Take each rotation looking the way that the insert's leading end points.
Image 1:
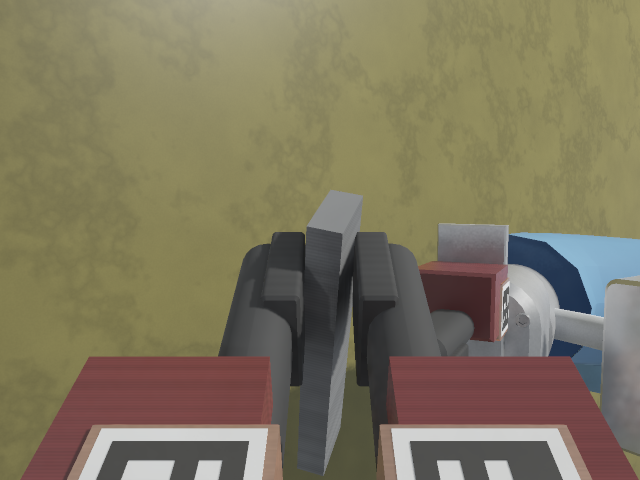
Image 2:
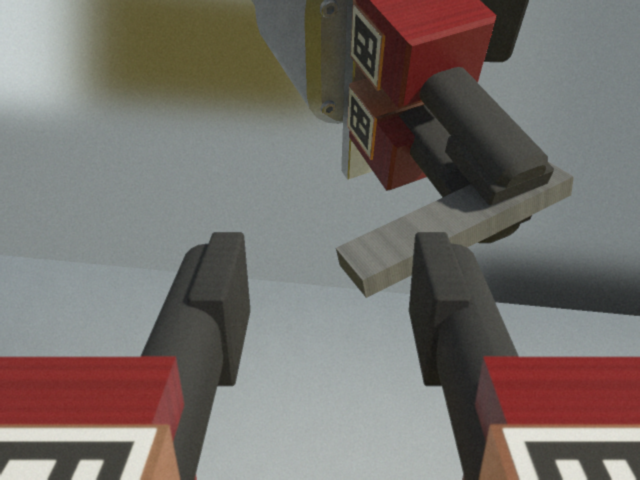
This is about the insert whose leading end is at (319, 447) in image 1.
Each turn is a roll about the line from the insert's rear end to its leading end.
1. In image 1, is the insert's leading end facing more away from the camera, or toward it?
away

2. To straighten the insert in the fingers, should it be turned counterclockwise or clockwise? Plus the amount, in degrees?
counterclockwise, 16°

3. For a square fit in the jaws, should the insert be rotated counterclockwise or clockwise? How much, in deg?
counterclockwise, 16°
